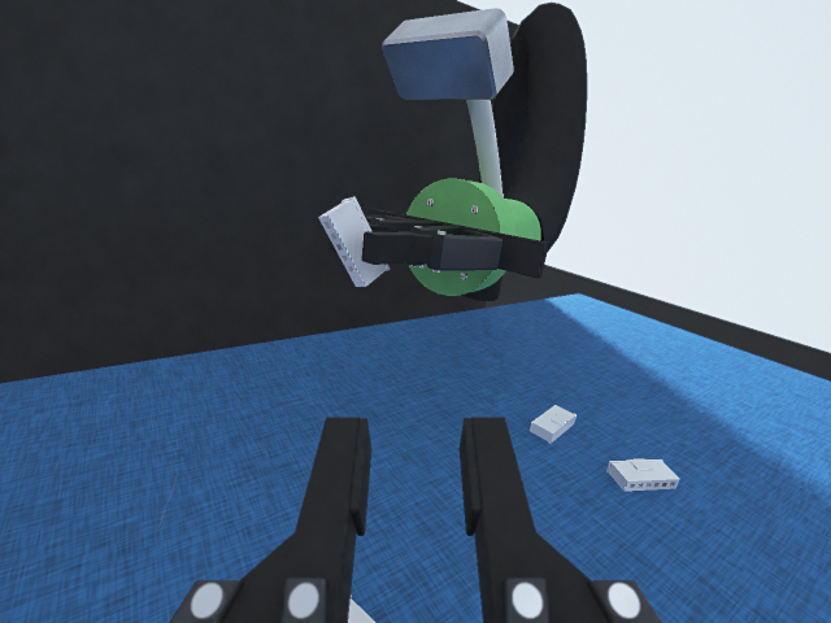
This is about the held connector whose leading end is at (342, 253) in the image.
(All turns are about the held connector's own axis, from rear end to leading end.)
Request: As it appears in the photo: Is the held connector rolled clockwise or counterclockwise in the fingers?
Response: counterclockwise
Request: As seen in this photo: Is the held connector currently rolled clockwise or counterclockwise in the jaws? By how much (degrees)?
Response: 18.4 degrees counterclockwise
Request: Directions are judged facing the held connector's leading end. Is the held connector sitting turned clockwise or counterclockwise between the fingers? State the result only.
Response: counterclockwise
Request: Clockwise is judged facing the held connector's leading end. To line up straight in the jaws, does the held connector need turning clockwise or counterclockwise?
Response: clockwise
